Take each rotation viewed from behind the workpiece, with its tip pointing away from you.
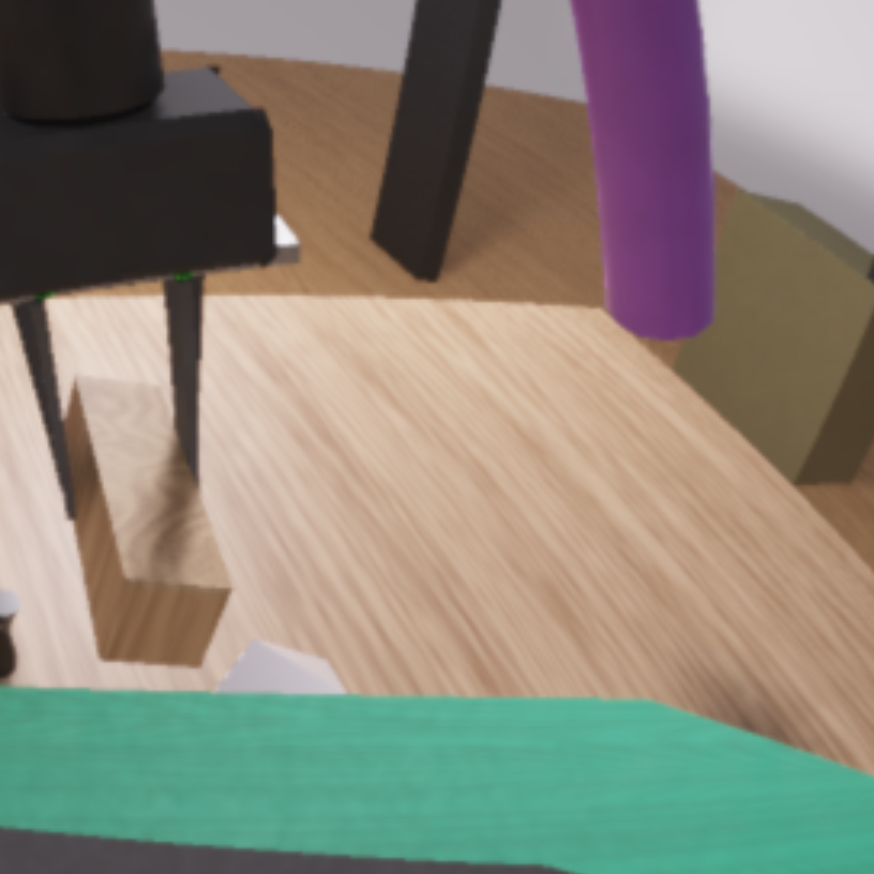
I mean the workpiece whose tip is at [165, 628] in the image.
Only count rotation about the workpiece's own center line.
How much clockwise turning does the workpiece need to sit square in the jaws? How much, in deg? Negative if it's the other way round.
+18
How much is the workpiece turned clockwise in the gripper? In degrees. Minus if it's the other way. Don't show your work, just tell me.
-18
